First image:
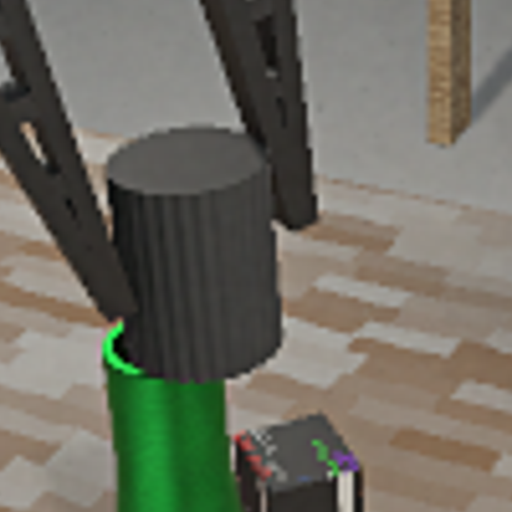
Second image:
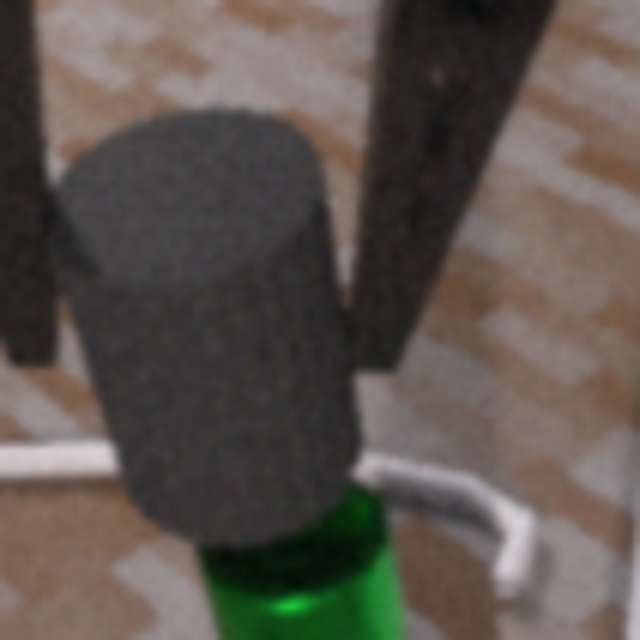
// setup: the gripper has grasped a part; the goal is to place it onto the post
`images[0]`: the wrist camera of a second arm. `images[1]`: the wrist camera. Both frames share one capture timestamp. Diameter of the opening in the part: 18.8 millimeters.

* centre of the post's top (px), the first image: [161, 342]
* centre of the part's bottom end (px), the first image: [205, 342]
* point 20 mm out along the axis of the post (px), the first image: [150, 226]
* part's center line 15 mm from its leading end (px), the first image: [195, 251]
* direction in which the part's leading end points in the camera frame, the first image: [0.06, 0.91, 0.41]
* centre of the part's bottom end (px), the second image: [242, 454]
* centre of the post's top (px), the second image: [291, 532]
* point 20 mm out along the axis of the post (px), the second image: [255, 362]
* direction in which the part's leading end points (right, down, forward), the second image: [0.19, 0.60, 0.77]
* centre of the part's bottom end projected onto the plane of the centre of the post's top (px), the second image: [247, 479]
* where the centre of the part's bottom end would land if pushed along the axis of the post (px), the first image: [206, 360]
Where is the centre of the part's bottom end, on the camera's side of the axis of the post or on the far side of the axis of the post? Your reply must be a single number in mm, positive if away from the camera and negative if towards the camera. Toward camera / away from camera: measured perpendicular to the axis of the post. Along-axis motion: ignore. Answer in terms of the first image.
-5.9
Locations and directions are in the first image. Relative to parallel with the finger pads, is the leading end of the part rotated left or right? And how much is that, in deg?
11° left
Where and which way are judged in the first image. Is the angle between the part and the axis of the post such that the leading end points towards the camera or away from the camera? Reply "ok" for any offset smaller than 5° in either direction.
ok
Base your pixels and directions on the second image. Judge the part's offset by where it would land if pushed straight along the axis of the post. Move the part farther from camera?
No
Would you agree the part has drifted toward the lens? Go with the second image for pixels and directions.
No
